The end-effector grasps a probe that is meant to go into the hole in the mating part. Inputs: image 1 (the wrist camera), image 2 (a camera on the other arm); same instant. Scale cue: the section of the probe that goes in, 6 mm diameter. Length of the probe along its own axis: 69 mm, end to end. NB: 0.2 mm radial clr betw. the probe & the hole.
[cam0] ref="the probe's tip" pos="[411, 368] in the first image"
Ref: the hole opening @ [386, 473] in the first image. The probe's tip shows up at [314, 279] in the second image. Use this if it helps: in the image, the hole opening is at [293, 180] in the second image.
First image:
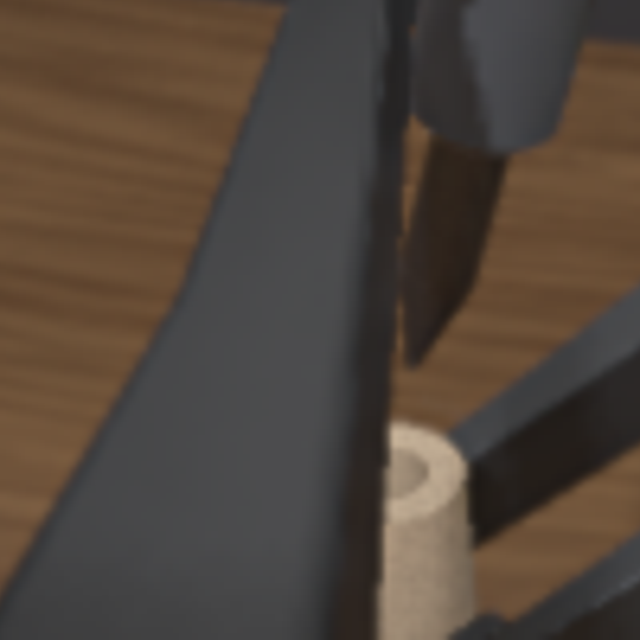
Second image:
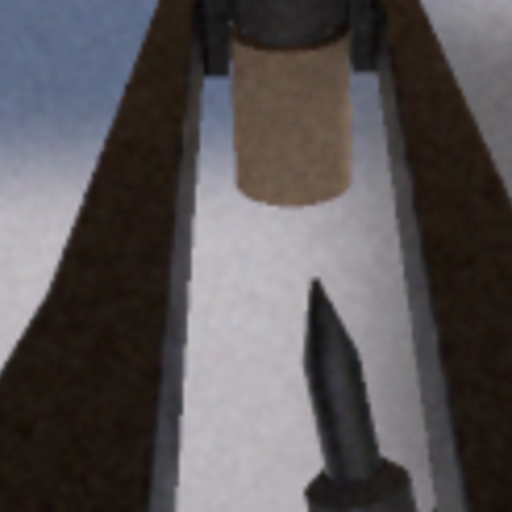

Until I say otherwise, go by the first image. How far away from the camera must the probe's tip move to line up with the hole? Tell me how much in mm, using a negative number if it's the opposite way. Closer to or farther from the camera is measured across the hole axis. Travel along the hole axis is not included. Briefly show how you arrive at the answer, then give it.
The first image: leading end at [411, 368], hole at [386, 473]
The second image: leading end at [314, 279], hole at [293, 180]
Let g be the gap along the axis, d the offset away from the first image's camera, and s the offset to the right in the first image
s ≈ 2.6 mm
In the first image it looks 7.8 mm out along the axis: 0.75 g + 0.66 d - 0.01 s = 7.8
In the second image it looks 1.7 mm across the axis (right is positive): -0.84 d + 0.55 s = 1.7
Solving: g = 10.7 mm, d = -0.3 mm
Final answer: 0.3
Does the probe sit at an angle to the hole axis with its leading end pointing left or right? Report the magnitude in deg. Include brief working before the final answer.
Leading end at [411, 368]
30 mm back along its center line: [499, 36]
If it were straight, that would be at [379, 30]
The difference has a component of 118.9 px right
At about 14.75 px/mm, that's 118.9 / 14.75 = 8.1 mm
Its back end leans asin(8.1 / 30) = 16° that way, so its leading end points left
Final answer: 16 deg left
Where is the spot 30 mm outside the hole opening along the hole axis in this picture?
[353, 158]
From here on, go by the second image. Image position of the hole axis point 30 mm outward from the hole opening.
[302, 418]
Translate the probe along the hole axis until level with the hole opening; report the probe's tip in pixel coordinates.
[311, 188]
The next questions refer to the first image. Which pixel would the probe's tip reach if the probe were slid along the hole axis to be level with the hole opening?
[421, 473]
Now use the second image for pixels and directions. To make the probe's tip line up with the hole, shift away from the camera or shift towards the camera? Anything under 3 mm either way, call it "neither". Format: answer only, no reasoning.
neither
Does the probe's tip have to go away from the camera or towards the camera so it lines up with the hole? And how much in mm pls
2.0 mm away
